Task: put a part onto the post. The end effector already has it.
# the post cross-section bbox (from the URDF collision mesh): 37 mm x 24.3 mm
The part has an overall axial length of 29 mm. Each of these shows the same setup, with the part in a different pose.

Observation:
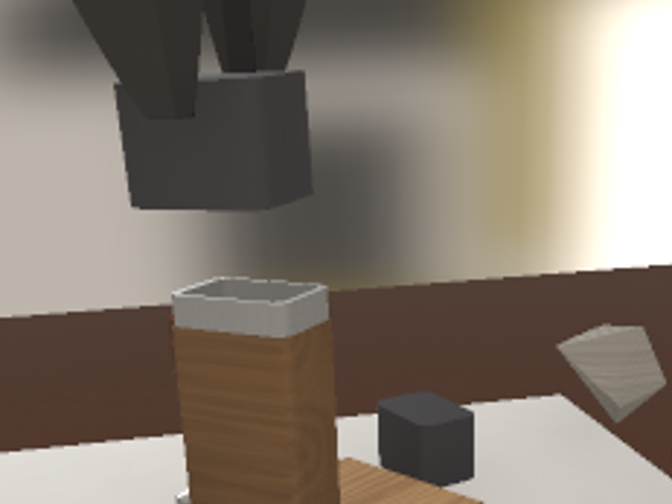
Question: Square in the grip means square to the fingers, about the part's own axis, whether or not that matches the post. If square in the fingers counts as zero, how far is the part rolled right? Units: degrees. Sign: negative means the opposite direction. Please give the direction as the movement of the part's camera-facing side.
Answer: 0
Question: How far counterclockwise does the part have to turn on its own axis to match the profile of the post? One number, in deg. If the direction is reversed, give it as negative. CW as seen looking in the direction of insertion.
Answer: -3
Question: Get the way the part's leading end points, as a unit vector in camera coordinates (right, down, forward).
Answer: [0.06, 0.92, 0.38]

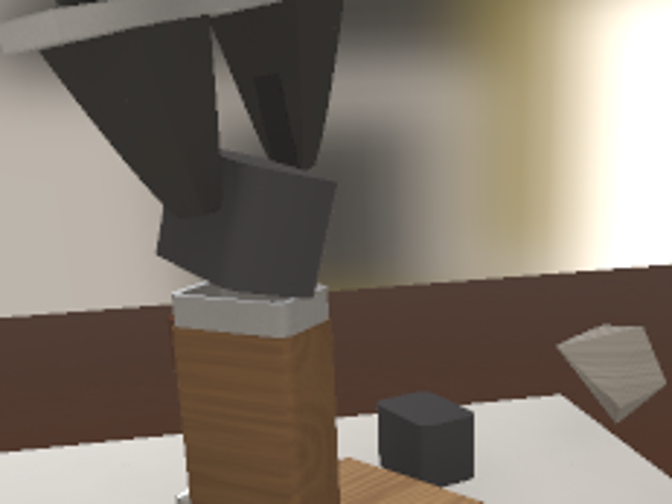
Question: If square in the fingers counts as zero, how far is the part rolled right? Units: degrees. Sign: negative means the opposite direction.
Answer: -28
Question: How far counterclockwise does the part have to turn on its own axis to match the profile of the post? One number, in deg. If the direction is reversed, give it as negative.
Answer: 25
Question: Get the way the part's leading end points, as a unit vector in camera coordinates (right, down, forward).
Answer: [-0.22, 0.93, 0.28]

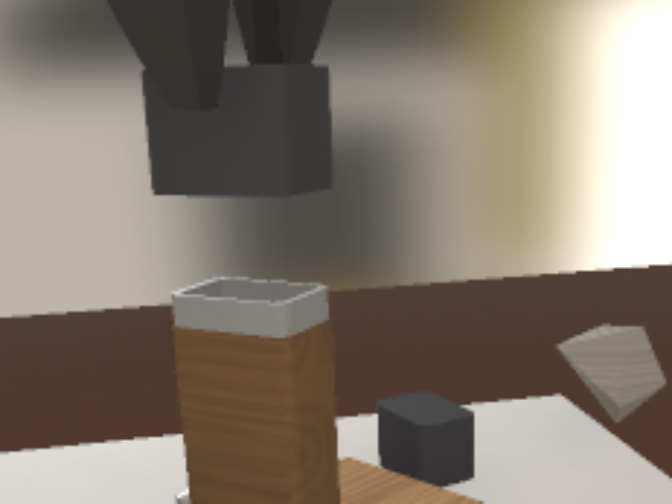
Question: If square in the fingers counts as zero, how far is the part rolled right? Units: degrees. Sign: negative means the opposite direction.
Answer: 0
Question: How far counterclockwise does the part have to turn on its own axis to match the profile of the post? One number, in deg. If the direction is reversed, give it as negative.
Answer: -1
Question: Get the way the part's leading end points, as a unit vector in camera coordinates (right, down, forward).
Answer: [0.03, 0.95, 0.31]

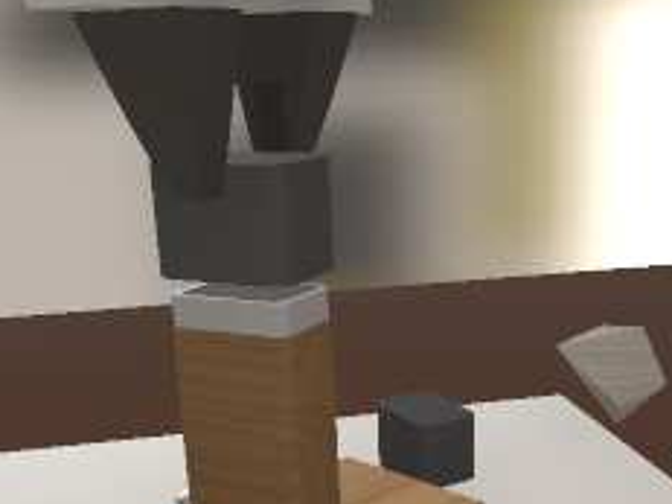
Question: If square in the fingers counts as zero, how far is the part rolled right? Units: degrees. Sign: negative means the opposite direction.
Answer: 0
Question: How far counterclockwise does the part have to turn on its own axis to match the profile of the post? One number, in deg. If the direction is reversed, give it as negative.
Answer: 0
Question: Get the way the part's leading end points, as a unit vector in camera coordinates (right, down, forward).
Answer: [0.03, 0.94, 0.35]

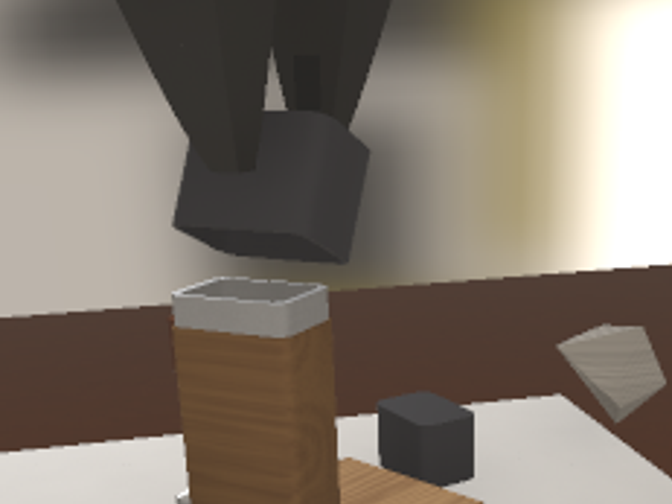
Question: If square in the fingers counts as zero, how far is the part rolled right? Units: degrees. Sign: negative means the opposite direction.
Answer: 0
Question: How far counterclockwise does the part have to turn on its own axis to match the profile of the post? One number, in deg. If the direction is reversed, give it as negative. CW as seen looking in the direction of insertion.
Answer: 0
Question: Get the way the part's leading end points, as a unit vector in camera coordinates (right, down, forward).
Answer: [-0.19, 0.98, -0.05]

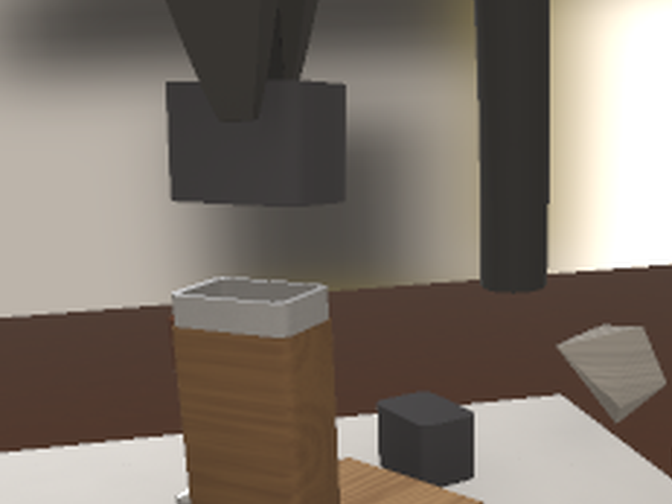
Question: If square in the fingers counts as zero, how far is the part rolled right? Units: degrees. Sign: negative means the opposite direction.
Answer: -22
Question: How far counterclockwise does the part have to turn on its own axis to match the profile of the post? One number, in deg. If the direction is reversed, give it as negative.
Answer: 1
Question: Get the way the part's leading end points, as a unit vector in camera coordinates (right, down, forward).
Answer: [-0.01, 0.96, 0.29]

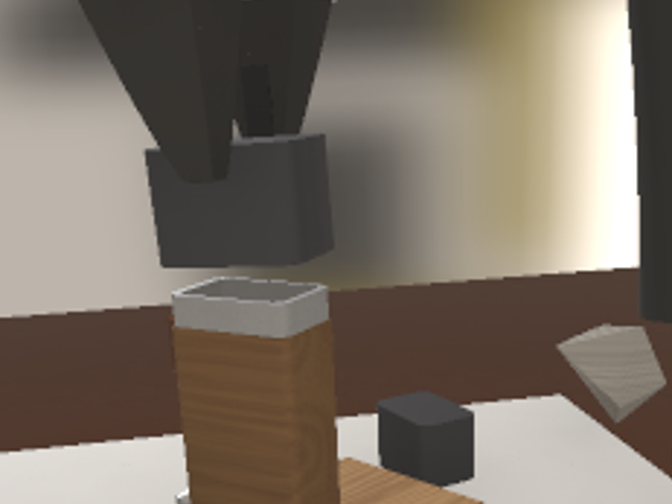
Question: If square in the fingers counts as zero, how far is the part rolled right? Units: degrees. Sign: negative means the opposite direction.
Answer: 0
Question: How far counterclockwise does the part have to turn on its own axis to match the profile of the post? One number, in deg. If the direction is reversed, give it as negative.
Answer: -8
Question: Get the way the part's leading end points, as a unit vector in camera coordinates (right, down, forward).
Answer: [0.08, 0.94, 0.33]
